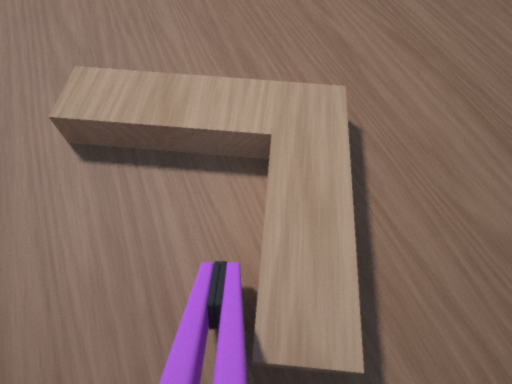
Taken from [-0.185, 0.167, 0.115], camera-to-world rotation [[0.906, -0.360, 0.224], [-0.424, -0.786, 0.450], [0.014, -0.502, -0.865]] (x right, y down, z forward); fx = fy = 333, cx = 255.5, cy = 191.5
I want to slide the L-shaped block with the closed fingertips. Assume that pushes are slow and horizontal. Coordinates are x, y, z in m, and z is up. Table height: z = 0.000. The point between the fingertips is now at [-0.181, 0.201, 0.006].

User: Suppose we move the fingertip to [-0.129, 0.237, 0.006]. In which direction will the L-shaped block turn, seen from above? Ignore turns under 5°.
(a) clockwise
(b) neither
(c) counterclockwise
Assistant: c

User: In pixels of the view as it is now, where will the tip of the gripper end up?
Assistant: [305, 144]

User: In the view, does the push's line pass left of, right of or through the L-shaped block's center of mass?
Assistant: Right of it
